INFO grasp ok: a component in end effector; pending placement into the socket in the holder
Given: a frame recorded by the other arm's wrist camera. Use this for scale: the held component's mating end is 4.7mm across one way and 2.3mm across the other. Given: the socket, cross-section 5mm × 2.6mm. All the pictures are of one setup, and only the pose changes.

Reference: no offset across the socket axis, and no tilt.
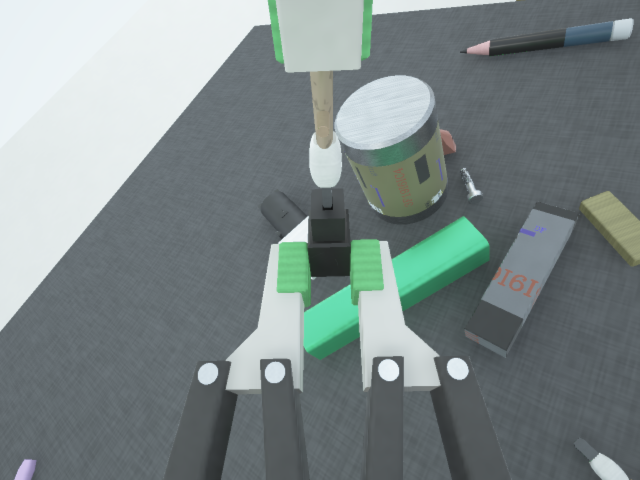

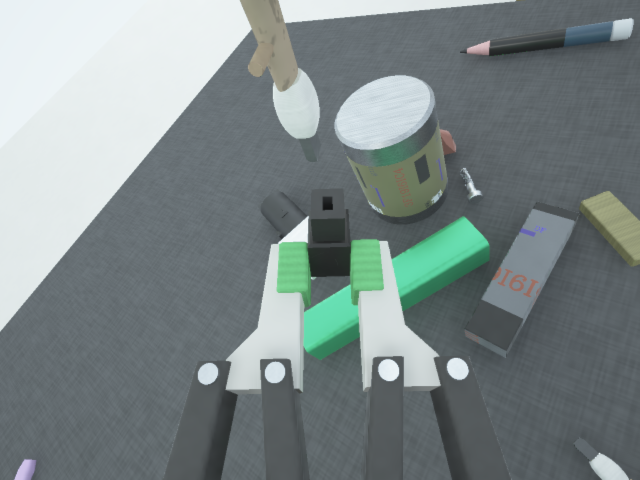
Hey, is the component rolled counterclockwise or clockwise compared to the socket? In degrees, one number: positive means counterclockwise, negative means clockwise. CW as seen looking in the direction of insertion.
-12
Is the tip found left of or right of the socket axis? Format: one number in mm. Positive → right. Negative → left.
-2.2
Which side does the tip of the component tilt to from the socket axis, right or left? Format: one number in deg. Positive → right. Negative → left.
12
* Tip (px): (315, 156)
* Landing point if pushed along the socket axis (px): (318, 203)
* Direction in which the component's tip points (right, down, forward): [0.24, 0.54, 0.81]

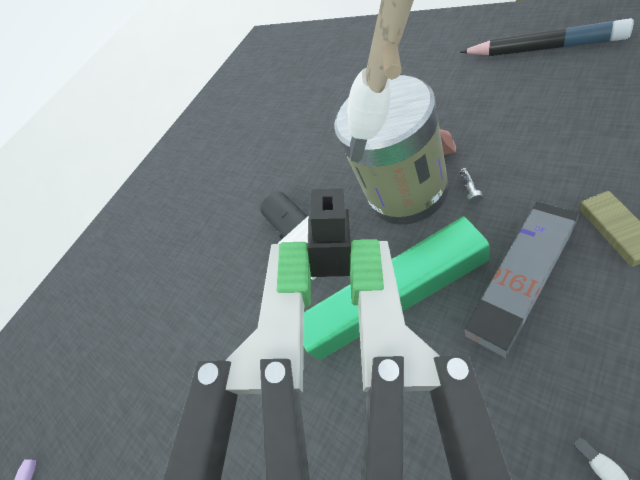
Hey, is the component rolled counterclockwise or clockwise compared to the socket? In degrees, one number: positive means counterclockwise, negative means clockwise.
0
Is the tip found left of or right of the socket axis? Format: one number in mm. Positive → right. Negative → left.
6.5
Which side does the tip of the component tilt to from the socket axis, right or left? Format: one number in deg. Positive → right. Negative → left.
-9
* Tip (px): (354, 156)
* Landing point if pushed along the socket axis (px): (352, 203)
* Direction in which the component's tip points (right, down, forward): [-0.12, 0.50, 0.86]

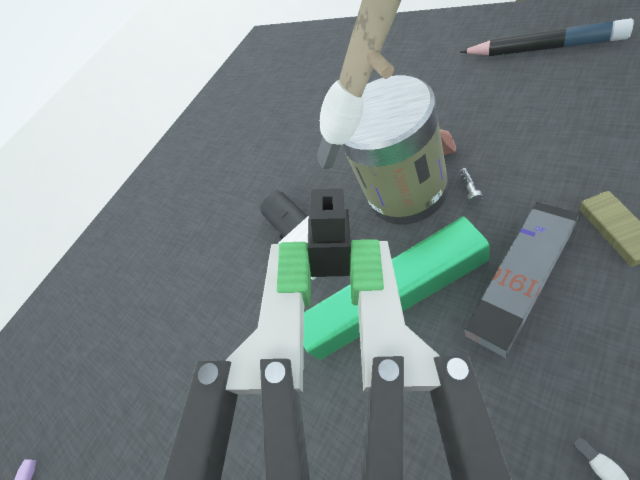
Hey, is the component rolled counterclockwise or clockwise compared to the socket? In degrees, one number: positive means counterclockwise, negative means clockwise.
22
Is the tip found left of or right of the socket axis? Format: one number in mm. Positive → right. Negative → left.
-0.6
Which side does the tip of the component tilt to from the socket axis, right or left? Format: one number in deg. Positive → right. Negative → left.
-19
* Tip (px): (323, 164)
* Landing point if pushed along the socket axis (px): (324, 195)
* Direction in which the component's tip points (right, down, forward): [-0.28, 0.66, 0.70]

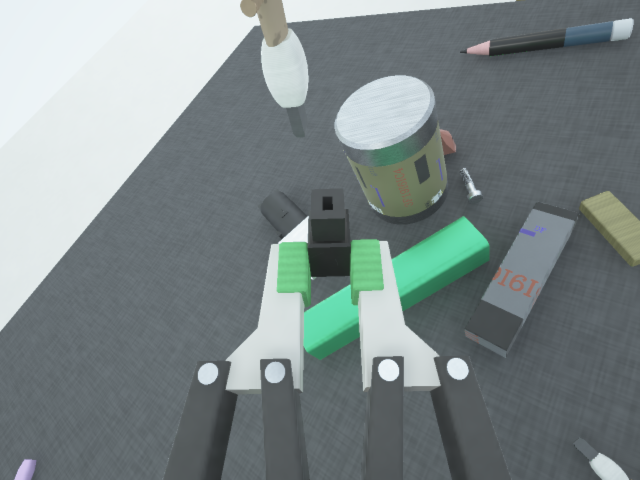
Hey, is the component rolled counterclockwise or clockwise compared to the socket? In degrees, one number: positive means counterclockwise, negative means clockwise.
-7
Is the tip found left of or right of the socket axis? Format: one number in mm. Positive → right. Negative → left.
-4.7
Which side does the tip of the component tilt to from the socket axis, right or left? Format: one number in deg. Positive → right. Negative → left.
7
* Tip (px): (302, 132)
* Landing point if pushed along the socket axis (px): (309, 202)
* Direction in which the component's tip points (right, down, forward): [0.17, 0.61, 0.77]

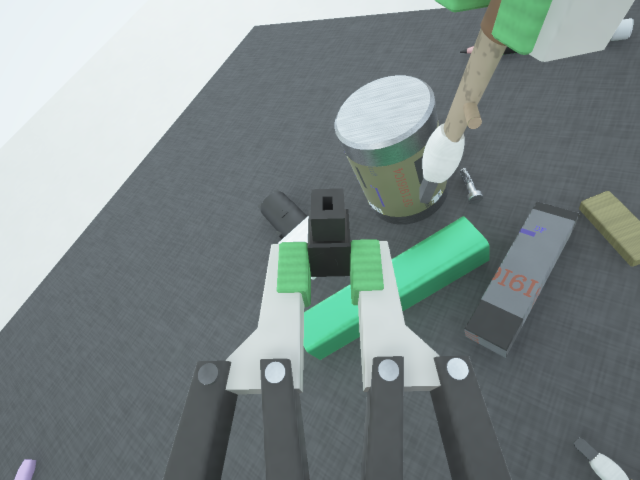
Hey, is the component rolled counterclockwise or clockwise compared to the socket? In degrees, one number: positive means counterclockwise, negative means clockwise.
-7
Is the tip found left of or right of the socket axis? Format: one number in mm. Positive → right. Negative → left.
23.8
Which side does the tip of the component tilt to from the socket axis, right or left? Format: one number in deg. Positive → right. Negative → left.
-8
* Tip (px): (422, 198)
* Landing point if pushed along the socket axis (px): (422, 200)
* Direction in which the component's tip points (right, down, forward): [-0.11, 0.64, 0.76]
